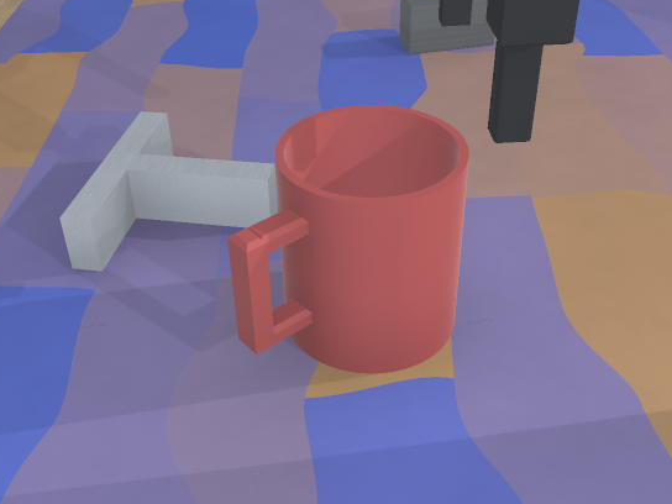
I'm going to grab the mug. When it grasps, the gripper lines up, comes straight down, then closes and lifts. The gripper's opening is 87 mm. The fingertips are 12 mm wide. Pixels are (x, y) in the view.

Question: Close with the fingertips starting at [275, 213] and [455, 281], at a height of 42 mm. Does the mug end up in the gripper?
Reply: Yes.
